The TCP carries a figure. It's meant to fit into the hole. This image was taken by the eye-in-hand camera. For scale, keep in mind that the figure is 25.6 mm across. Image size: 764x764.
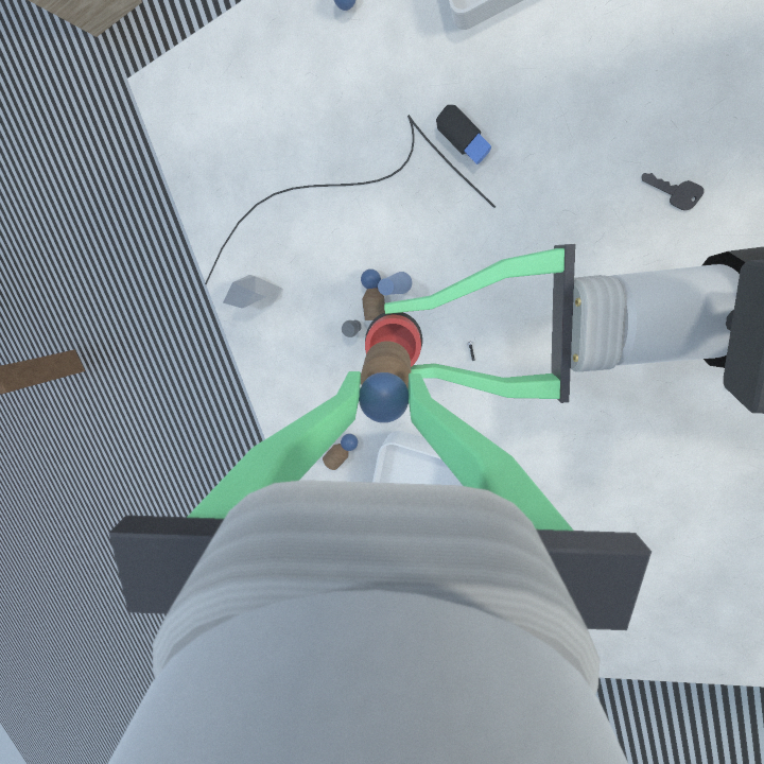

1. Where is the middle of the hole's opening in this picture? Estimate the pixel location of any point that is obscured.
[392, 346]

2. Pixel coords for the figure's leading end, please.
[387, 362]

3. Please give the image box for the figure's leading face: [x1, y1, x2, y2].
[365, 341, 409, 383]

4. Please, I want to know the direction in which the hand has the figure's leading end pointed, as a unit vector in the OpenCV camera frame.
[0.05, -0.39, 0.92]

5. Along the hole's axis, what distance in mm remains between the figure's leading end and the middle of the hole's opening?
Unclear when looking along the axis: about 12 to 38 mm. A look from the side would help.

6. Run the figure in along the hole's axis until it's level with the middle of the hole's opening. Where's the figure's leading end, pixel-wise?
[390, 349]

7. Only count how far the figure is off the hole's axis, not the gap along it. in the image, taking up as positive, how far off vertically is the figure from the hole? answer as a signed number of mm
-2 mm

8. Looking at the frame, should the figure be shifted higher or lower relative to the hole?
Higher

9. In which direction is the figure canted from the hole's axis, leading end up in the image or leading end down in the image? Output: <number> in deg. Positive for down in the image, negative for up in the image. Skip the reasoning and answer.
-5.0

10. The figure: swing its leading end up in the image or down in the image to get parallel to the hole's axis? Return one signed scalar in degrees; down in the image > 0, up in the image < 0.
5.0
